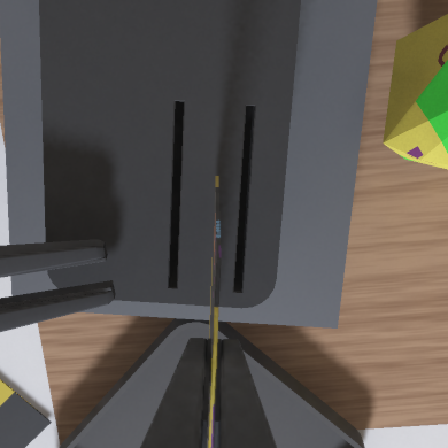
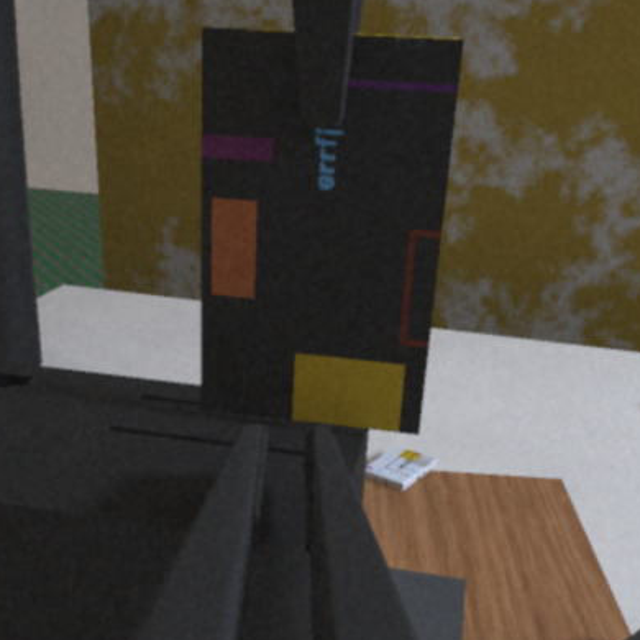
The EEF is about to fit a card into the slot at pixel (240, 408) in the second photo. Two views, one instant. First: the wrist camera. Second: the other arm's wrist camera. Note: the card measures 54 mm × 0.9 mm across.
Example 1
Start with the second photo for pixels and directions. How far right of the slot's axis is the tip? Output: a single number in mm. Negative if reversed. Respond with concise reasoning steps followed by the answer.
Tip at [307, 421], slot at [240, 408]
Gap along the axis ≈ 2.4 mm
Pushed straight in, it lands at [307, 430]
Its miss has a component of 67.1 px right
Scale that way ≈ 3.99 px/mm
Offset = 67.1 / 3.99 = 16.8 mm
=> +16.8
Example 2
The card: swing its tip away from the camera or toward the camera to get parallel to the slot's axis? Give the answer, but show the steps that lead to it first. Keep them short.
Tip at [307, 421]
50 mm back along its center line: [319, 212]
If it were straight, that would be at [318, 213]
The difference has a component of 1.6 px away from the camera
At about 0.93 px/mm, that's 1.6 / 0.93 = 1.7 mm
Its back end leans asin(1.7 / 50) = 2° that way, so its tip points toward the camera
=> away
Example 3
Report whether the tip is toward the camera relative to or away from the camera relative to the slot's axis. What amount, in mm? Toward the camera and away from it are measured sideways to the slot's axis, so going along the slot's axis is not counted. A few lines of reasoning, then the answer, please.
The second photo: tip at [307, 421], slot at [240, 408]
The first photo: tip at [213, 265], slot at [243, 202]
Let g be the gap along the axis, d the offset away from the second photo's camera, and s the offset to the right in the second photo
s ≈ 16.8 mm
In the second photo it looks -3.0 mm out along the axis: 0.91 g + 0.41 d - 0.02 s = -3.0
In the first photo it looks -9.3 mm across the axis (right is positive): 0.99 d + 0.15 s = -9.3
Solving: g = 2.5 mm, d = -11.9 mm
=> toward, 11.9 mm
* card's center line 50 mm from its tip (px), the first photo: [213, 323]
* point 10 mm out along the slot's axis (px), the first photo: [243, 210]
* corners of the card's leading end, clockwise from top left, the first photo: [215, 180], [218, 180], [211, 343], [208, 343]
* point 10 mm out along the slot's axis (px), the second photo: [241, 371]
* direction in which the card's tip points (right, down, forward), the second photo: [-0.04, 0.92, 0.40]
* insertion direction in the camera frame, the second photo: [-0.04, 0.90, 0.43]
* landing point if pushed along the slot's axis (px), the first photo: [213, 262]
